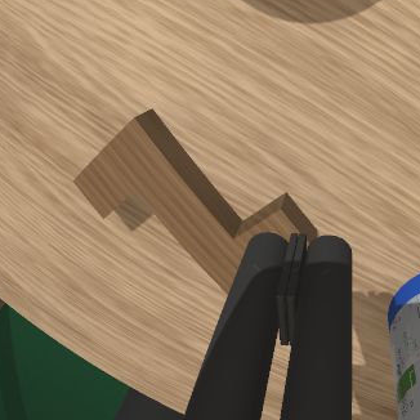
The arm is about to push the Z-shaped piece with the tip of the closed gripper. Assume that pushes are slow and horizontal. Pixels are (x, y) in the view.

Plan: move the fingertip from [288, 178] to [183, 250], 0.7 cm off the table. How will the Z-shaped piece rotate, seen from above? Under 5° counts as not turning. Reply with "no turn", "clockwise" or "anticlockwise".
clockwise

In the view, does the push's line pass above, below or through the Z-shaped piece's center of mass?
Below it

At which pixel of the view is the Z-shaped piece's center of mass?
[189, 206]

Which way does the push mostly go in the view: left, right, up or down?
left
